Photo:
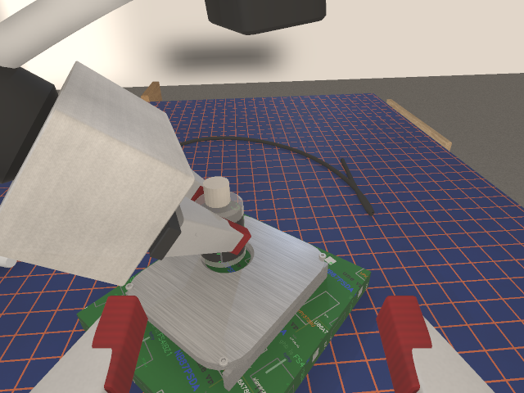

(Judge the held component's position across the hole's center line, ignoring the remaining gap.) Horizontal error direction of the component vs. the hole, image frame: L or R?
L
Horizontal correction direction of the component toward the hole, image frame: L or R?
R
